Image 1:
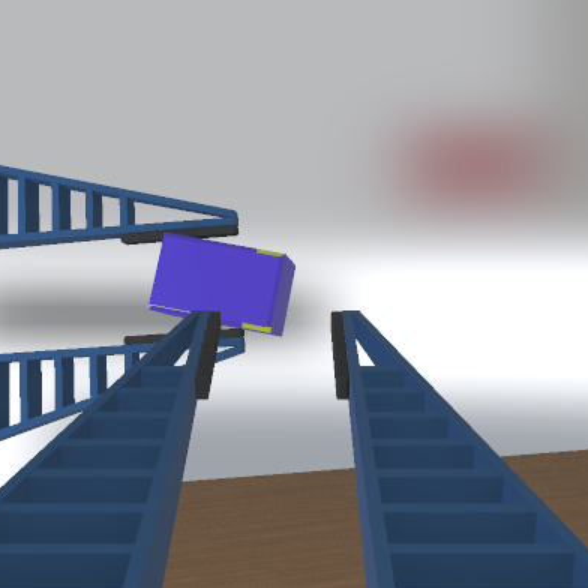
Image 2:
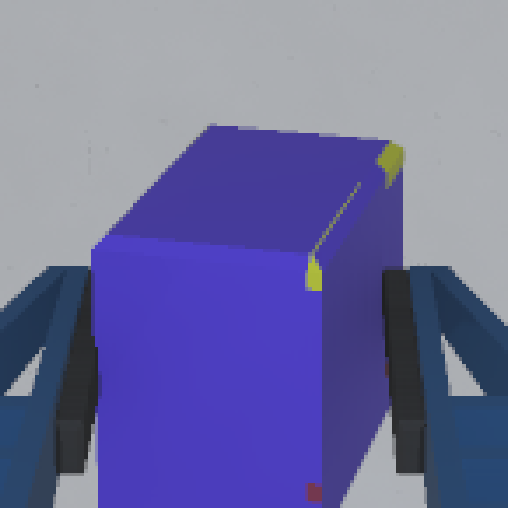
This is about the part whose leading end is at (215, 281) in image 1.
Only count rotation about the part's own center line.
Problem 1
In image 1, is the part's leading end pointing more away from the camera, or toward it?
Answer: Toward
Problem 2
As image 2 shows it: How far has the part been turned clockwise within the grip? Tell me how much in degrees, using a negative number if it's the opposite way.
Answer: 15
